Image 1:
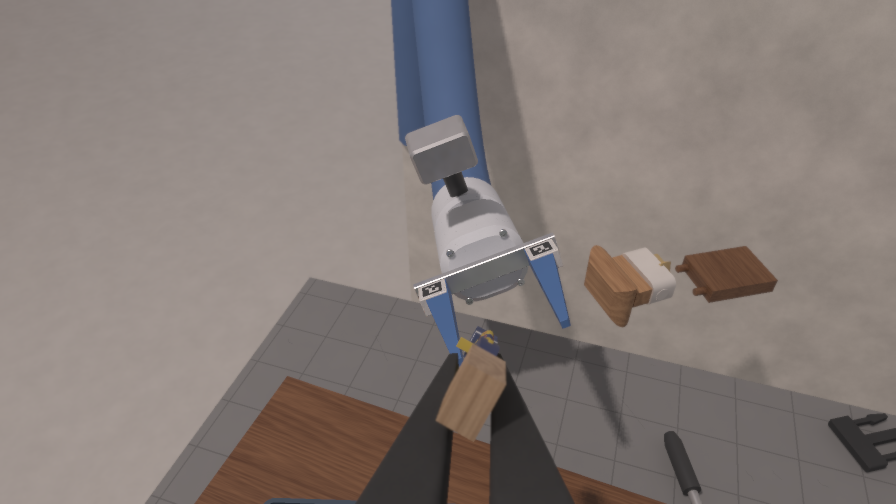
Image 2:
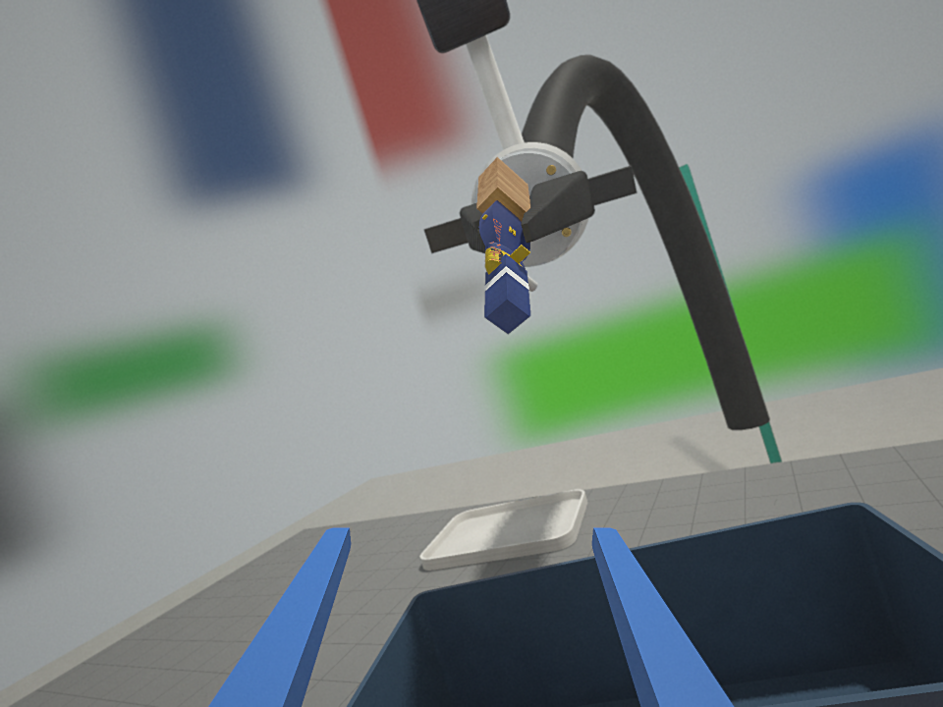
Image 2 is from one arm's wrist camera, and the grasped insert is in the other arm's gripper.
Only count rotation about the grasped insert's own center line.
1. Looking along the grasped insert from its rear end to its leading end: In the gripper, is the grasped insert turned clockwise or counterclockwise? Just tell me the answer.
Clockwise

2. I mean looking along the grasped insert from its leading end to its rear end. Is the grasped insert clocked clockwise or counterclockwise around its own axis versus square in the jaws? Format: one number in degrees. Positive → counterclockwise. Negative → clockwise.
30

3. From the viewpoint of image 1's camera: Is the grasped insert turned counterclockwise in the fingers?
No
